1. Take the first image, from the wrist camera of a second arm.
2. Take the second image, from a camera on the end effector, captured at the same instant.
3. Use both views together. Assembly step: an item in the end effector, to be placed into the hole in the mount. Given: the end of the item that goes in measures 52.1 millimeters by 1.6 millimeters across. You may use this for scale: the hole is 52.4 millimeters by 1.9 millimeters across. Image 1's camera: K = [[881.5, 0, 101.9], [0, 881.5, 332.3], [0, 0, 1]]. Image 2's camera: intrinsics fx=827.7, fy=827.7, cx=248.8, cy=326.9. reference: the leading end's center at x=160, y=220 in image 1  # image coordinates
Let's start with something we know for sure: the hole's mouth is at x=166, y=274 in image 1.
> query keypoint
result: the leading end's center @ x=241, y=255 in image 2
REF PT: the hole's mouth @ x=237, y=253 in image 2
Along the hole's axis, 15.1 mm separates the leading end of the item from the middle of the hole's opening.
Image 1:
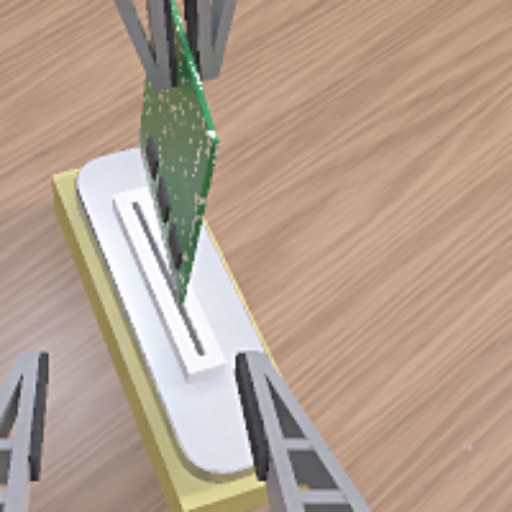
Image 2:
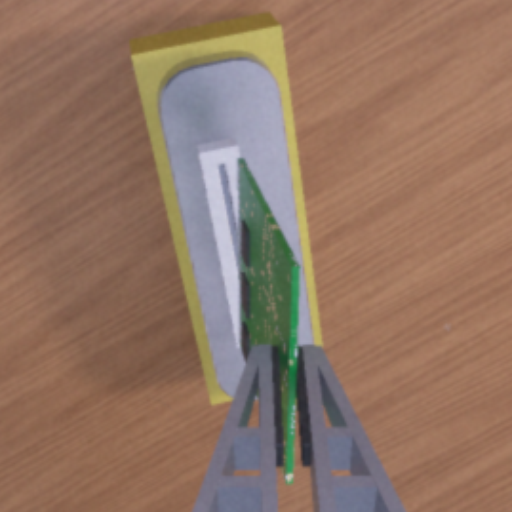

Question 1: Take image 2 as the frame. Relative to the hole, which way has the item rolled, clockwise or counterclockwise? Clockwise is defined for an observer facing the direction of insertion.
clockwise
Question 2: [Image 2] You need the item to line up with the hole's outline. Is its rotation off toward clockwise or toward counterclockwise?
It's off toward clockwise.
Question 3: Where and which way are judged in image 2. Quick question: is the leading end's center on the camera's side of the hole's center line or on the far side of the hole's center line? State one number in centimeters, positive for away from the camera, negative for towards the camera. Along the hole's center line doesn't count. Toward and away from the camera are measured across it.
-0.71
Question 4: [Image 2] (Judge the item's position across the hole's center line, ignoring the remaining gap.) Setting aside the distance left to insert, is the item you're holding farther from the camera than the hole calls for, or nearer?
Nearer
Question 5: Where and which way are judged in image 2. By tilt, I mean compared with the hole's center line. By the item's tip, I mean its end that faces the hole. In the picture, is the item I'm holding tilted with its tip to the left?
Yes
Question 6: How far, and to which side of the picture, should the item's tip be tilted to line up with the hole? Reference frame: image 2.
2° to the right
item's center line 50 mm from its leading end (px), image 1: x=181, y=75
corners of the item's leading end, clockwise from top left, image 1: x=138, y=147, x=144, y=147, x=184, y=301, x=177, y=302
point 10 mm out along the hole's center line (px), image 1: x=169, y=252
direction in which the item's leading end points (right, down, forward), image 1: [-0.04, 0.50, 0.86]
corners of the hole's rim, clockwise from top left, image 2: x=218, y=166, x=225, y=165, x=255, y=330, x=248, y=331
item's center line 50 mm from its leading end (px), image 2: x=283, y=363
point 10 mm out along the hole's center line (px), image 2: x=243, y=270
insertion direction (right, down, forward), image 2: [-0.16, -0.52, 0.84]
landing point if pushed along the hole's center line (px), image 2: x=232, y=230
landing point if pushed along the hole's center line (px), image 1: x=156, y=253
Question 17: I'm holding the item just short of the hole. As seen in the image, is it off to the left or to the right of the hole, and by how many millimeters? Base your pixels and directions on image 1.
To the left, 3.3 mm
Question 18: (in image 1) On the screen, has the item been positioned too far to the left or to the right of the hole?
It has been positioned too far to the left.
